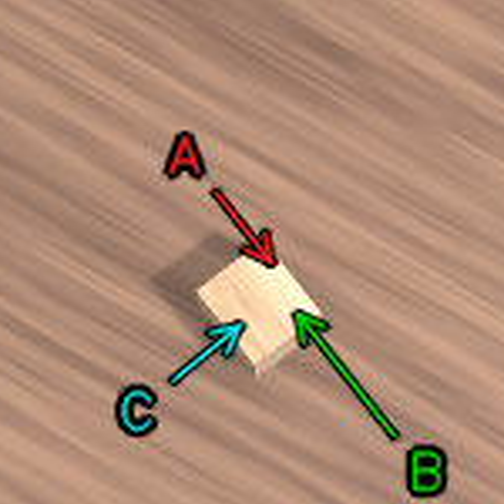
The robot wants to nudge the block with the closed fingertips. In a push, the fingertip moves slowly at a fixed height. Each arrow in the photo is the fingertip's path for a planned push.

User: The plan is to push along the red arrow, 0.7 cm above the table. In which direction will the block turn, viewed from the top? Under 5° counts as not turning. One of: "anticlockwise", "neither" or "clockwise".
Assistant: clockwise
